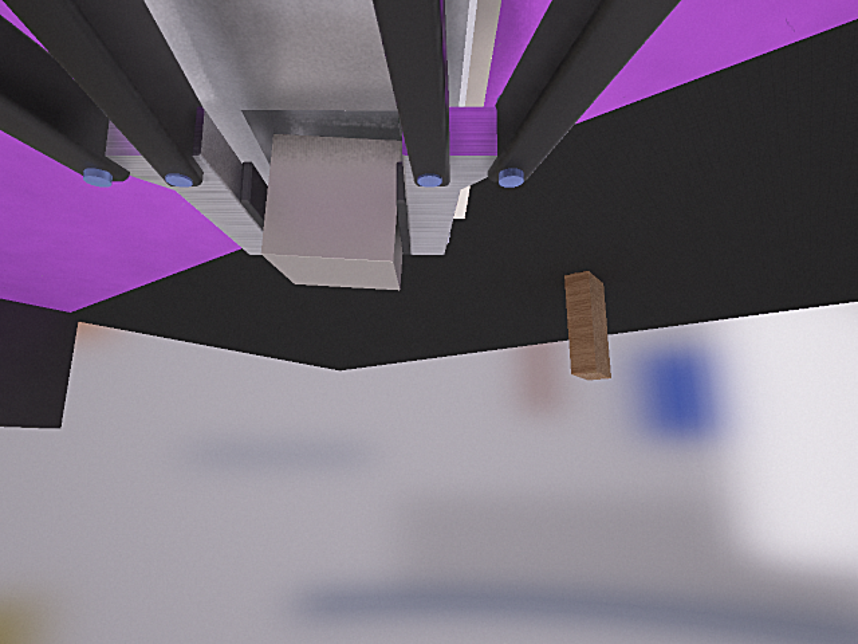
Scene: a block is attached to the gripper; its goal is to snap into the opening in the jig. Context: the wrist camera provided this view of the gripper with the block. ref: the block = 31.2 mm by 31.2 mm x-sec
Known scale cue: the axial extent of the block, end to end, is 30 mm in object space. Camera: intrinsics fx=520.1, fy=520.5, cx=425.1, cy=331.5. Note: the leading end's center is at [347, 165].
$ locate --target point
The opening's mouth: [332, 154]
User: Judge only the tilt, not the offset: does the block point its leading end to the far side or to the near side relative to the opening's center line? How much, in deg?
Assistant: 7 degrees to the near side

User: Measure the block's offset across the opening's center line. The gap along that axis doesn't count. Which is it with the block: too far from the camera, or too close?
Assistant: Too close to the camera, 2.5 mm.

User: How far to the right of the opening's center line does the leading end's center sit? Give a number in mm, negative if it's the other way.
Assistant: 4.0

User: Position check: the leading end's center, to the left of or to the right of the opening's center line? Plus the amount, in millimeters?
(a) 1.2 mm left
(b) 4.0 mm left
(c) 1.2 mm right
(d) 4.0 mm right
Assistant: d

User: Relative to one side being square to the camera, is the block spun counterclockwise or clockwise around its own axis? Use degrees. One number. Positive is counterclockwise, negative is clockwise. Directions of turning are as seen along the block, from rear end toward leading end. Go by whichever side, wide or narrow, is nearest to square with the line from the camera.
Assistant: 11

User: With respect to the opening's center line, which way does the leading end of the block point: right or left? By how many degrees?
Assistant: 2 degrees right

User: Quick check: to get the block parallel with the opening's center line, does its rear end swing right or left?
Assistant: right
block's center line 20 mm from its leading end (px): [341, 236]
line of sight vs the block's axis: 65 degrees
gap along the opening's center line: 4.5 mm
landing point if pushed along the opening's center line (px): [347, 151]
